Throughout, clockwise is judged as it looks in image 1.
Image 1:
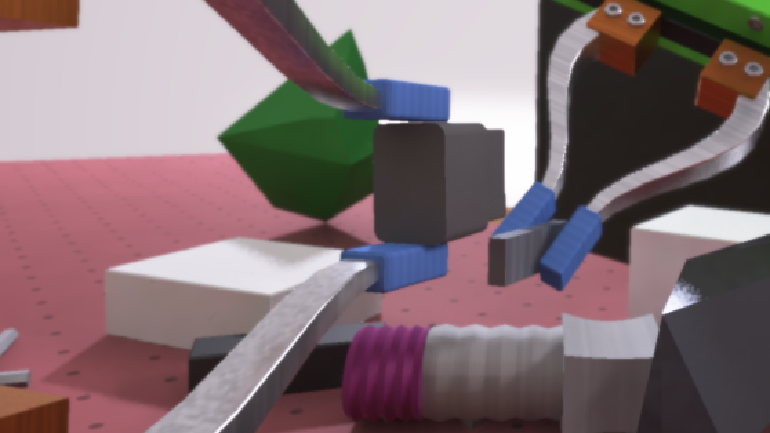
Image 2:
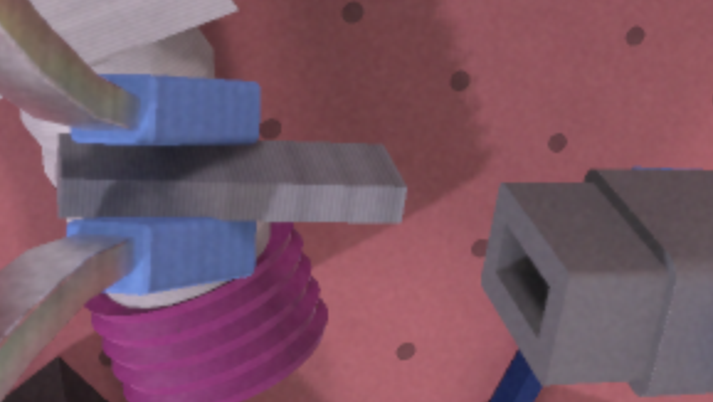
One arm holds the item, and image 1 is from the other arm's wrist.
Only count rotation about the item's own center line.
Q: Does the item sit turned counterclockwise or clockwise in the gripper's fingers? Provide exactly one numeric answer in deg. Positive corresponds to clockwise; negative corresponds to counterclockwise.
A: -23
